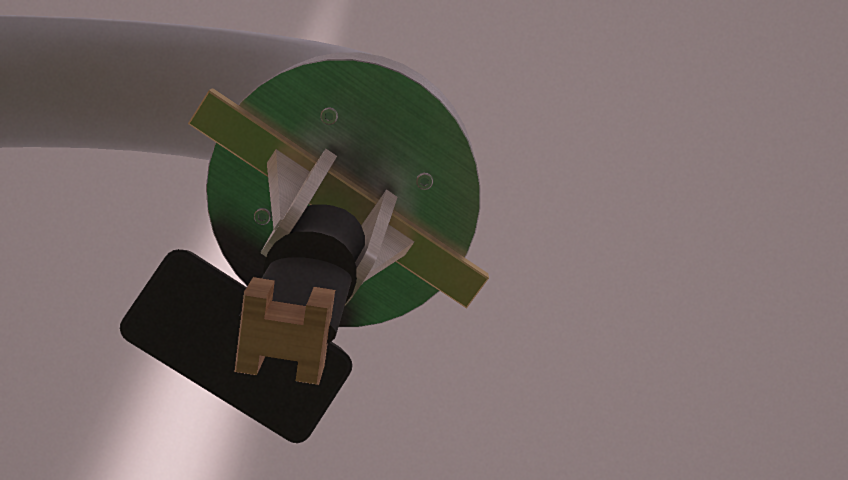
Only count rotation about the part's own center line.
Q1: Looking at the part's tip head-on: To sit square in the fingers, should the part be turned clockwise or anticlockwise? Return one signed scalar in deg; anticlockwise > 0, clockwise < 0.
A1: -25.4
